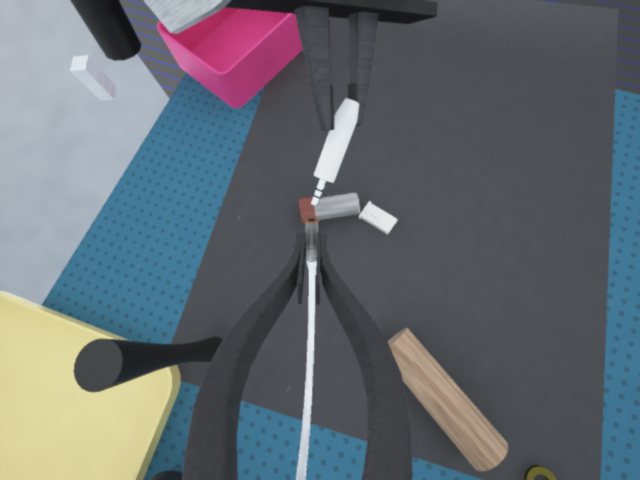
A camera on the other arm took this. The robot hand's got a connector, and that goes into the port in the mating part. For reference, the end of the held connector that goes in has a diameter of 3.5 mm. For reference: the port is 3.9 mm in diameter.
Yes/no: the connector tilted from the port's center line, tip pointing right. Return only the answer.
no
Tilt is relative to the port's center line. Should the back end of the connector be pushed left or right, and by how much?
Left, 20°
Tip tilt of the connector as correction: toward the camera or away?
As correction, the tip should be tilted 12° away from the camera.
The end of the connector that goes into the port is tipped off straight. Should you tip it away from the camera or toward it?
away
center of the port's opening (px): [311, 220]
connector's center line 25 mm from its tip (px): [331, 156]
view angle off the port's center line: 64°
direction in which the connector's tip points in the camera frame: [-0.34, 0.89, 0.30]
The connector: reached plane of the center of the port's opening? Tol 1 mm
no
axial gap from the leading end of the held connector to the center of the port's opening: 8.2 mm
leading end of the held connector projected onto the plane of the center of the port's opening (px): [314, 219]
